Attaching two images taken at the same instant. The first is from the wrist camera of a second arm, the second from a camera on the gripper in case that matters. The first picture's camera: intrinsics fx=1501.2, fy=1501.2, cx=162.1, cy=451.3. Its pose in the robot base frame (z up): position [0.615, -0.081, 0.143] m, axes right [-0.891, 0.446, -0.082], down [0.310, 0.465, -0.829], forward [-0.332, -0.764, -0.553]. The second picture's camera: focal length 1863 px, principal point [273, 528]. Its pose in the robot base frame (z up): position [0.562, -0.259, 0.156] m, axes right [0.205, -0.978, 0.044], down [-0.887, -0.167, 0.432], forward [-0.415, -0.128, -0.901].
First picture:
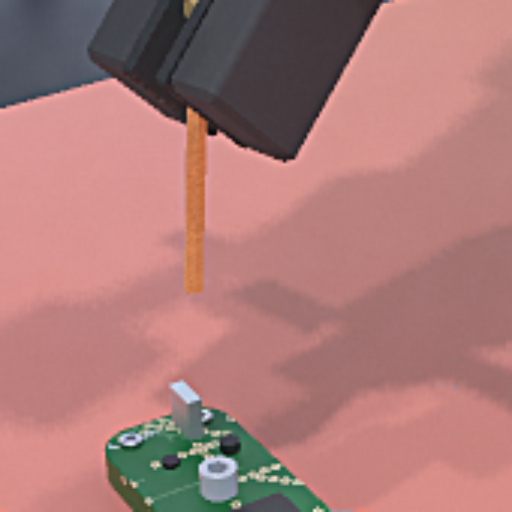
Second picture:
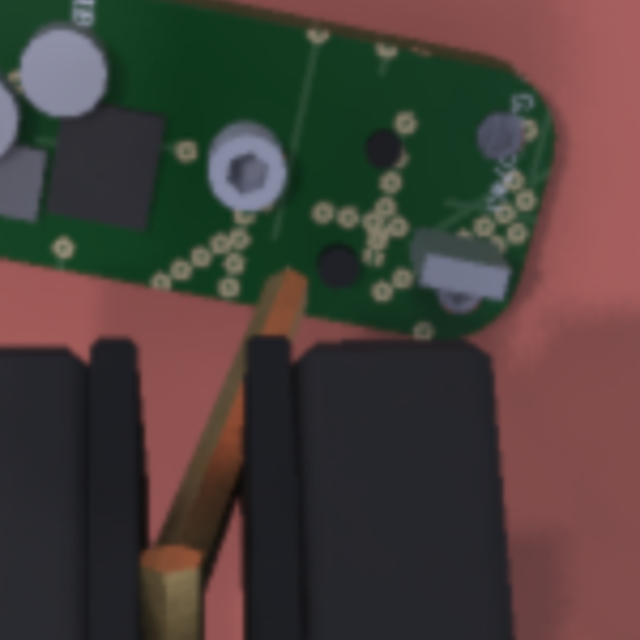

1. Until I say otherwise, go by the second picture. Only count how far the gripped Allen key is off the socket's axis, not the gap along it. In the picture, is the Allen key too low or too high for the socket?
It's too high in the picture.

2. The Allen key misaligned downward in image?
No
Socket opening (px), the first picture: [217, 467]

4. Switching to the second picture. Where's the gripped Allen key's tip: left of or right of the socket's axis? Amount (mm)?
Right, 1.8 mm
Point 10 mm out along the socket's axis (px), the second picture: [251, 205]
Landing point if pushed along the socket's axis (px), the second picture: [268, 163]
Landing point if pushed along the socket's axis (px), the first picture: [207, 465]

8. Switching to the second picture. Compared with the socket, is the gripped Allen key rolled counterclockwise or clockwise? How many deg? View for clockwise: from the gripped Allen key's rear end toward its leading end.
Hard to tell from this view: somewhere between 3 degrees counterclockwise and 31 degrees counterclockwise. A closer look or another angle would help.
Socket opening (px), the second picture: [247, 173]
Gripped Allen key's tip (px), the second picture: [288, 289]

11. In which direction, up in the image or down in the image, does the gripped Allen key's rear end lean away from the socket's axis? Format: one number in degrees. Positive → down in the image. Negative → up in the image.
-1

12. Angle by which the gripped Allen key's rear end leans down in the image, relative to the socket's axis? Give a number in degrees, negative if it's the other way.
-1
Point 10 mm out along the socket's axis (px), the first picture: [214, 418]
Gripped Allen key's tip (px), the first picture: [193, 289]

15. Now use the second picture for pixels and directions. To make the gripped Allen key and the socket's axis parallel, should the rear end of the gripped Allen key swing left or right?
Right
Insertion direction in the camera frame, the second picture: [-0.04, -0.43, 0.90]
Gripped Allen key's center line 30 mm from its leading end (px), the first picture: [196, 122]

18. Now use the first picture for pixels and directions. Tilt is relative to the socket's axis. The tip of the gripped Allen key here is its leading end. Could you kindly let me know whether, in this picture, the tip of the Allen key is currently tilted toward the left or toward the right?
The tip is tilted toward the left.

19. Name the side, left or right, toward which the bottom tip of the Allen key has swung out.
left

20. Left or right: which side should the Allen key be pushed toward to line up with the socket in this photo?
right

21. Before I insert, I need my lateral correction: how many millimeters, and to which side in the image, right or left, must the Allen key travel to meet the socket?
1.8 mm, right
